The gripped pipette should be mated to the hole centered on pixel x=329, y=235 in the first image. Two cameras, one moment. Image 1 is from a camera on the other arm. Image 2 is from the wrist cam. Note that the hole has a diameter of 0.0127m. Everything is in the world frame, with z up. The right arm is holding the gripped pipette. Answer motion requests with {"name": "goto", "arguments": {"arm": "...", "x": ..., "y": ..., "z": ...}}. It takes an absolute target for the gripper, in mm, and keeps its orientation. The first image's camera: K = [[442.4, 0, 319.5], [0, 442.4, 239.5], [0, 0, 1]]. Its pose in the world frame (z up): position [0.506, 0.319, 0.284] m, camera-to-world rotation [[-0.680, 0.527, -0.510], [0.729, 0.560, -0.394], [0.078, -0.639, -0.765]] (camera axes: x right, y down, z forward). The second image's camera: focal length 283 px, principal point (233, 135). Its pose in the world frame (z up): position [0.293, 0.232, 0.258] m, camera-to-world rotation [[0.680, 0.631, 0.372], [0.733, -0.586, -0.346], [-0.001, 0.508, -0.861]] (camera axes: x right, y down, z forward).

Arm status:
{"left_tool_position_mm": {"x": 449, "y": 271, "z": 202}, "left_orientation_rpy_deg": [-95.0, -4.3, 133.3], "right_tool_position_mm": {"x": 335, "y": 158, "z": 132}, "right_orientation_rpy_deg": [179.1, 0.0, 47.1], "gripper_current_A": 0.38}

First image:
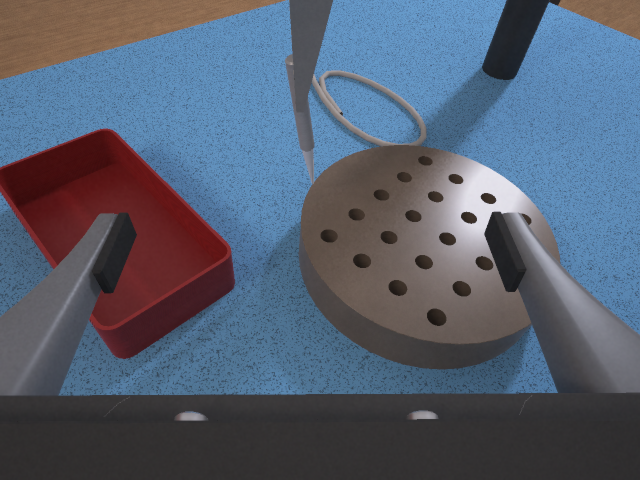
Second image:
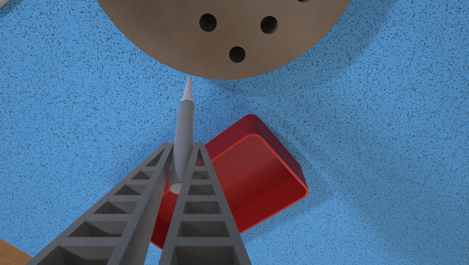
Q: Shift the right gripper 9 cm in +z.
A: {"name": "goto", "arguments": {"arm": "right", "x": 335, "y": 158, "z": 222}}
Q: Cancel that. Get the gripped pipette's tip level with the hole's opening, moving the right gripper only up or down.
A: {"name": "goto", "arguments": {"arm": "right", "x": 335, "y": 158, "z": 112}}
